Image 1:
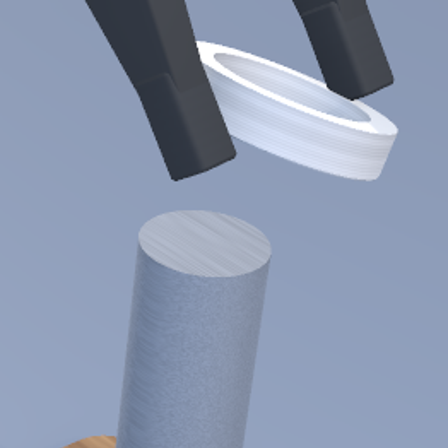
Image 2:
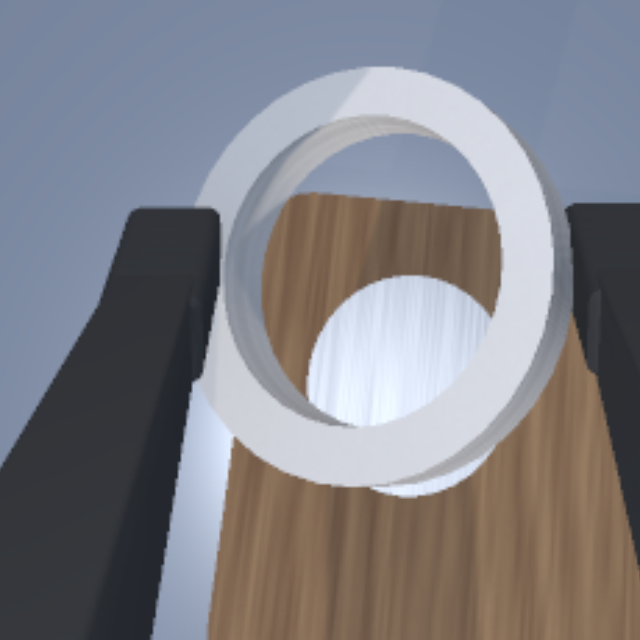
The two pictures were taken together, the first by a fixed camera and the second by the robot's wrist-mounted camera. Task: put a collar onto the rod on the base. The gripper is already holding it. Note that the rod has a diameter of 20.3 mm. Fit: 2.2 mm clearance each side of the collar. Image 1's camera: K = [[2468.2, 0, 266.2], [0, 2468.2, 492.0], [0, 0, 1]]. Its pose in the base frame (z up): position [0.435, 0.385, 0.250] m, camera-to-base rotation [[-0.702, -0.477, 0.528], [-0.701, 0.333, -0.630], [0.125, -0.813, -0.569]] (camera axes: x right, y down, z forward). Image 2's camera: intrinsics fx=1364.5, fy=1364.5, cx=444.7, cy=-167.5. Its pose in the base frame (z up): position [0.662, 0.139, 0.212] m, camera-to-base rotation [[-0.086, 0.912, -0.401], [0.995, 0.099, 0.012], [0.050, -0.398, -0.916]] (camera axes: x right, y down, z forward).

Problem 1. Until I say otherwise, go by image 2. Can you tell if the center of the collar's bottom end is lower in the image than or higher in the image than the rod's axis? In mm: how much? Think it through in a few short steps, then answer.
Leading end at [390, 275], rod at [410, 382]
Gap along the axis ≈ 21.1 mm
Pushed straight on, it lands at [387, 296]
Its miss has a component of 86.1 px toward the top of the picture
Scale that way ≈ 10.61 px/mm
Offset = 86.1 / 10.61 = 8.1 mm
So: 8.1 mm higher
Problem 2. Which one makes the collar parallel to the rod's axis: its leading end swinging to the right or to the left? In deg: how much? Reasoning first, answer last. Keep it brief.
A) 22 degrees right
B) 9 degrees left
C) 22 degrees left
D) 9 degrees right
Leading end at [390, 275]
10 mm back along its center line: [346, 259]
If it were straight, that would be at [391, 263]
The difference has a component of 45.3 px to the left
At about 12.38 px/mm, that's 45.3 / 12.38 = 3.7 mm
Its tail end leans asin(3.7 / 10) = 22° that way, so its leading end points to the right
So: C
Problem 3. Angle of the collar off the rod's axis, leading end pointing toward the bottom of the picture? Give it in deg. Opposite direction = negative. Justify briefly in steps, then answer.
Leading end at [390, 275]
10 mm back along its center line: [346, 259]
If it were straight, that would be at [391, 263]
The difference has a component of 4.1 px toward the top of the picture
At about 12.89 px/mm, that's 4.1 / 12.89 = 0.3 mm
Its tail end leans asin(0.3 / 10) = 2° that way, so its leading end points toward the bottom of the picture
So: 2
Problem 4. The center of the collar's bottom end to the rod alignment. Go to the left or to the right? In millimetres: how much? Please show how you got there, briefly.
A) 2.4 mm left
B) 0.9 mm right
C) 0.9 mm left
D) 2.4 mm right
Leading end at [390, 275], rod at [410, 382]
Gap along the axis ≈ 21.1 mm
Pushed straight on, it lands at [387, 296]
Its miss has a component of 24.1 px to the left
Scale that way ≈ 9.96 px/mm
Offset = 24.1 / 9.96 = 2.4 mm
So: D
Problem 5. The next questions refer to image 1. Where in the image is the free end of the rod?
[205, 242]
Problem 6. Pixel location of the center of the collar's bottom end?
[273, 134]
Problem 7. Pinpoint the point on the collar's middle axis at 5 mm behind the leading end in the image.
[286, 102]
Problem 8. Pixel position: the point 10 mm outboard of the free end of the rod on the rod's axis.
[212, 184]
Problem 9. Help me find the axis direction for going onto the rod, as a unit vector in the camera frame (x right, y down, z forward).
[-0.12, 0.81, 0.57]
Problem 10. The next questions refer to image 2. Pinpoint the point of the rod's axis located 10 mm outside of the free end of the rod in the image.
[413, 379]
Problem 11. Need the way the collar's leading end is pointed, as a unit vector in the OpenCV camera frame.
[0.32, 0.41, 0.86]
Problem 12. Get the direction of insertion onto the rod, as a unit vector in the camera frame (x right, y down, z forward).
[-0.05, 0.40, 0.92]
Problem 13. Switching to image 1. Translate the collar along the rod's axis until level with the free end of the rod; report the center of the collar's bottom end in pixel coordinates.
[255, 259]
